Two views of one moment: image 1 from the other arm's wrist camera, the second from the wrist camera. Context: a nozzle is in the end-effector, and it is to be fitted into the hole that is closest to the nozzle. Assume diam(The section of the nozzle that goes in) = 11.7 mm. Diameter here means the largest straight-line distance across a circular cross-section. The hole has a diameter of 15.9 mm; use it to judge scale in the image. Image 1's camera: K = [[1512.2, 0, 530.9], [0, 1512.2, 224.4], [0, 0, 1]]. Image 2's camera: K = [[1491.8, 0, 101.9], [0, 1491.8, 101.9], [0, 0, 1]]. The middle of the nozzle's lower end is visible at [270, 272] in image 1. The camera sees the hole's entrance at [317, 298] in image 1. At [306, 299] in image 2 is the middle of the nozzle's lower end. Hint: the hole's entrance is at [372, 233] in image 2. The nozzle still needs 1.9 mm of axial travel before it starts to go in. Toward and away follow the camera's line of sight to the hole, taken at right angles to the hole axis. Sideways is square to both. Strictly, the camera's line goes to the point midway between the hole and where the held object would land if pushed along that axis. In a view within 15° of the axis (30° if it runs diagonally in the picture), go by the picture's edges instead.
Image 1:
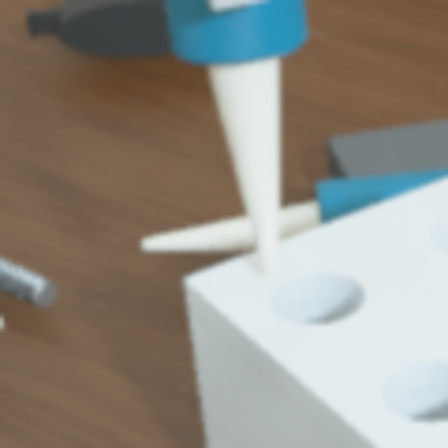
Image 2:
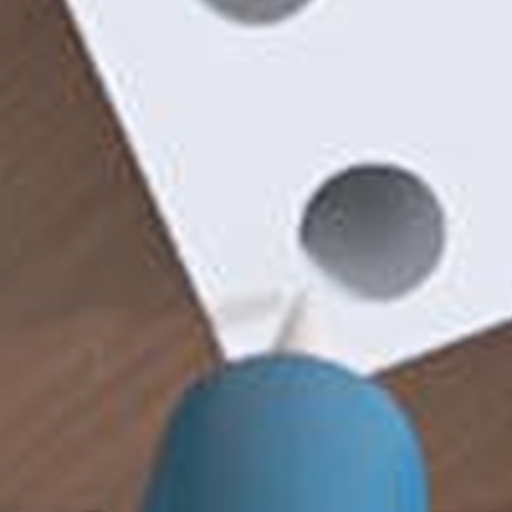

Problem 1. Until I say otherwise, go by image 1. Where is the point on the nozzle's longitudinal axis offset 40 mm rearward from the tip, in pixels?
[240, 40]
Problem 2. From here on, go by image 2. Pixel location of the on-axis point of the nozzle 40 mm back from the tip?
[287, 474]
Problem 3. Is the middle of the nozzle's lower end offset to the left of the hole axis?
yes
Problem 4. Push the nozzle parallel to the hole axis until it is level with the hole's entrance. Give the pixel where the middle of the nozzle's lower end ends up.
[305, 293]
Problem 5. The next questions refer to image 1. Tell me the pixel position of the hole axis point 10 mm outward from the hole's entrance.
[313, 246]
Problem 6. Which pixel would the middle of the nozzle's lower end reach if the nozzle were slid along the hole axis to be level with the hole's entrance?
[271, 282]
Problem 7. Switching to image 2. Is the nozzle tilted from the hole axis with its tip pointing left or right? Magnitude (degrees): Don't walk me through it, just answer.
right, 8°
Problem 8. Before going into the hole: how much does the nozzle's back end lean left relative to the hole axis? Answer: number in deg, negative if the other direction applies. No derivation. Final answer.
8
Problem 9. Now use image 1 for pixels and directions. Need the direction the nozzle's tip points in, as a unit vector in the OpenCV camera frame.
[0.05, 0.92, 0.39]
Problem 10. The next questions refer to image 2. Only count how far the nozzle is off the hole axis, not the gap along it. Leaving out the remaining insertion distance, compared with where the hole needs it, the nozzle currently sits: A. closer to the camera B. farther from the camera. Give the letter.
B
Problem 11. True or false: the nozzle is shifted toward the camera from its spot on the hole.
False
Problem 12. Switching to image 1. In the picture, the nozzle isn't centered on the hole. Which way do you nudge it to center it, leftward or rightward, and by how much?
Rightward, 7.2 mm
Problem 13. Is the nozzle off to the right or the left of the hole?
It's off to the left.
